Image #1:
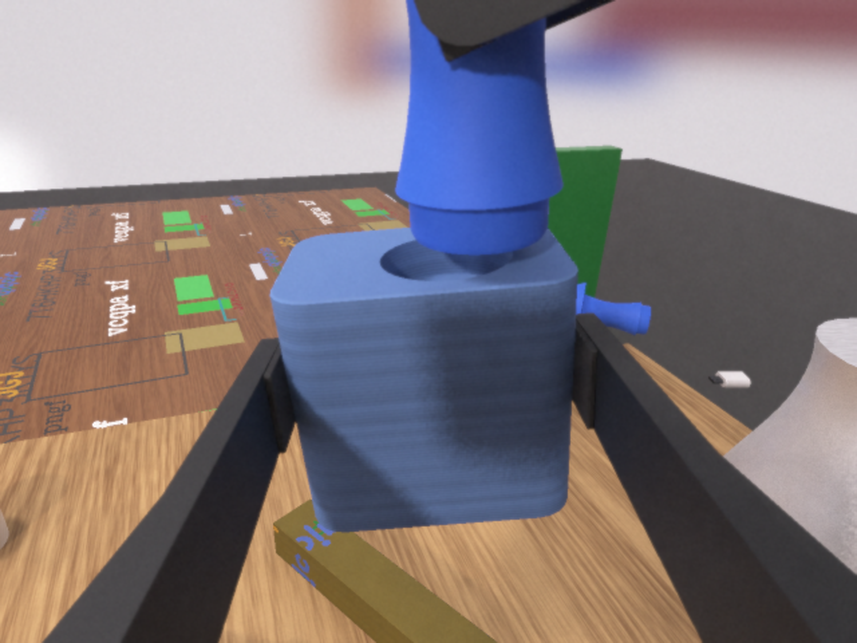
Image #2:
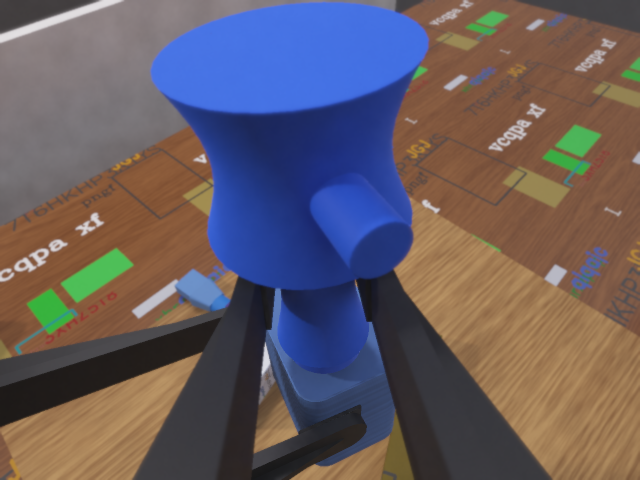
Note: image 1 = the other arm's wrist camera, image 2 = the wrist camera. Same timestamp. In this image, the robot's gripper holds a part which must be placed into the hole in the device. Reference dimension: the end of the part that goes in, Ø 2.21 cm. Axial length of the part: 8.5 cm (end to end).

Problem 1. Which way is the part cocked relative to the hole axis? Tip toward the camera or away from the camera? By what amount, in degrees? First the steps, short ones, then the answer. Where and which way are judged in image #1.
Tip at (478, 231)
20 mm back along its center line: (477, 101)
If it were straight, that would be at (474, 101)
The difference has a component of 0.4 px toward the camera
At about 0.75 px/mm, that's 0.4 / 0.75 = 0.5 mm
Its back end leans asin(0.5 / 20) = 1° that way, so its tip points away from the camera
Answer: Away, 1°

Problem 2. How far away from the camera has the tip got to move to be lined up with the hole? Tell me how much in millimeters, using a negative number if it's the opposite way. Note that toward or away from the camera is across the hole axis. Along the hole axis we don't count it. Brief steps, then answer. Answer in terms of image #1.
Image #1: tip at (478, 231), hole at (445, 256)
Image #2: tip at (324, 341), hole at (322, 334)
Let g be the gap along the axis, d the offset away from image #1's camera, and s the offset to the right in image #1
s ≈ 5.6 mm
In image #1 it looks 3.6 mm out along the axis: 0.94 g + 0.33 d - 0.01 s = 3.6
In image #2 it looks 0.4 mm across the axis (right is positive): 0.96 d + 0.28 s = 0.4
Solving: g = 4.3 mm, d = -1.2 mm
Answer: 1.2

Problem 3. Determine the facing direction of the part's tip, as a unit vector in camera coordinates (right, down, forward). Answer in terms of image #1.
[0.06, 0.88, 0.47]

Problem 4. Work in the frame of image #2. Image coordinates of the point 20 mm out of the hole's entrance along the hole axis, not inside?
(318, 291)

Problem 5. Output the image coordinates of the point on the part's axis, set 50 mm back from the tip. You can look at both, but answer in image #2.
(308, 211)

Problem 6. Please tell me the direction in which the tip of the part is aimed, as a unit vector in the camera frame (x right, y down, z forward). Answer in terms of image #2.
[0.09, 0.71, 0.70]

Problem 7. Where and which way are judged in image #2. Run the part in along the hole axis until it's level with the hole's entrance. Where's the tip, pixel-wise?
(325, 349)

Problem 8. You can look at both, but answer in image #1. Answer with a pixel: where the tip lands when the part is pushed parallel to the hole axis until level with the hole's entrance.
(479, 256)
